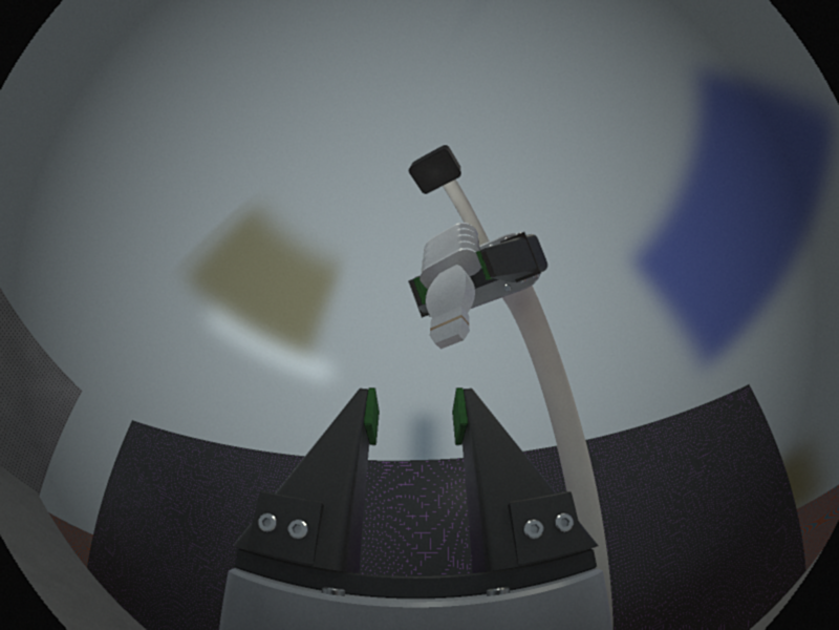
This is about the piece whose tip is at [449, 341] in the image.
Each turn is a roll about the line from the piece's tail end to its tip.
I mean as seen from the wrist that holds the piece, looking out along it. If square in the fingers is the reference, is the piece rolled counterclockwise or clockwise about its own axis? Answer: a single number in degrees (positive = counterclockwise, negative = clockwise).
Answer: -5
